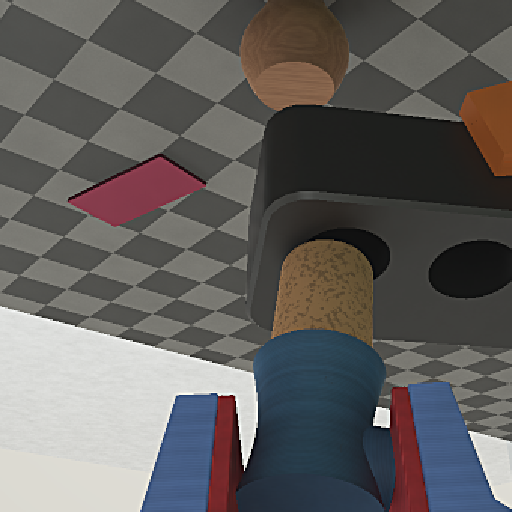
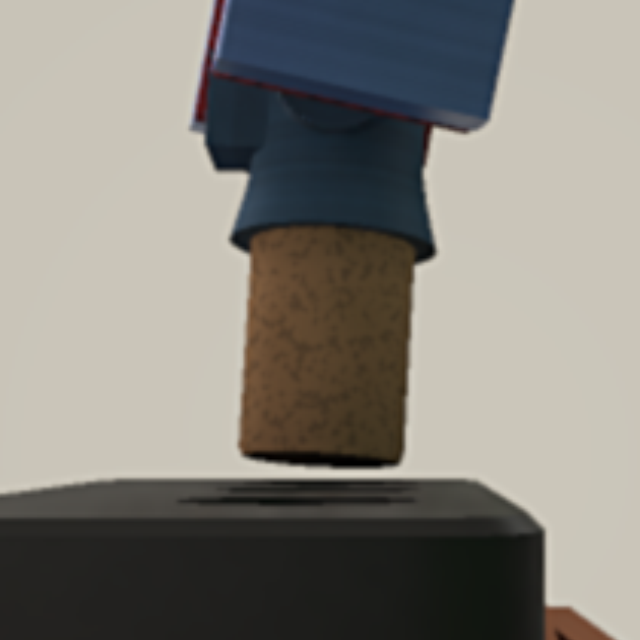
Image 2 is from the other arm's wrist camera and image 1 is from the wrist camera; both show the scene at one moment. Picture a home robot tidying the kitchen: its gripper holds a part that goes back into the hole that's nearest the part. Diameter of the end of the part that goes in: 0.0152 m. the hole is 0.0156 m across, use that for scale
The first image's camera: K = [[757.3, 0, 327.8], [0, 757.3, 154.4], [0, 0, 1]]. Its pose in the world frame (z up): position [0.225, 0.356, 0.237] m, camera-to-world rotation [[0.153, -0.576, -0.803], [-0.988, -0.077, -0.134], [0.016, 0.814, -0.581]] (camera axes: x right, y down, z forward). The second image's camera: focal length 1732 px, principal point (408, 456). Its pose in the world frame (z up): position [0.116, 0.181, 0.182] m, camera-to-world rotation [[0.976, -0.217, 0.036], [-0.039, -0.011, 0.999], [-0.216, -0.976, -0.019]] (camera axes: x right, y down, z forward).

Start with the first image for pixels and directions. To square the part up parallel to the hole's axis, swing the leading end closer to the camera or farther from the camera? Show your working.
If it were straight, the part would be seen about 51° from end-on
It's seen about 47° from end-on
Its rear end leans 51 - 47 = 4° closer to the camera, so its leading end points farther from the camera
Answer: Closer
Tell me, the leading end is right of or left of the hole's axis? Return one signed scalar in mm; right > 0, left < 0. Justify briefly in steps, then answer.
Leading end at (327, 271), hole at (343, 259)
Gap along the axis ≈ 1.9 mm
Pushed straight in, it lands at (327, 262)
Its miss has a component of 17.0 px left
Scale that way ≈ 6.01 px/mm
Offset = 17.0 / 6.01 = 2.8 mm
Answer: -2.8
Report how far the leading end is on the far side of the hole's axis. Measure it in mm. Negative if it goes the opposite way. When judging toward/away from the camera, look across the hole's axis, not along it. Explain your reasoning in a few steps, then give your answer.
The first image: leading end at (327, 271), hole at (343, 259)
The second image: leading end at (320, 460), hole at (331, 481)
Let g be the gap along the axis, d the offset away from the first image's camera, and s the offset to the right in the first image
s ≈ -2.8 mm
In the first image it looks 1.7 mm out along the axis: 0.77 g + 0.64 d + 0.01 s = 1.7
In the second image it looks -0.9 mm across the axis (right is positive): -0.98 d + 0.19 s = -0.9
Solving: g = 1.9 mm, d = 0.4 mm
Answer: 0.4
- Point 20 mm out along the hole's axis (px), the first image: (352, 364)
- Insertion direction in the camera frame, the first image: [-0.05, -0.67, 0.74]
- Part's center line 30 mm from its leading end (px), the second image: (339, 139)
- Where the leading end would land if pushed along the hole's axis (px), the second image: (320, 481)
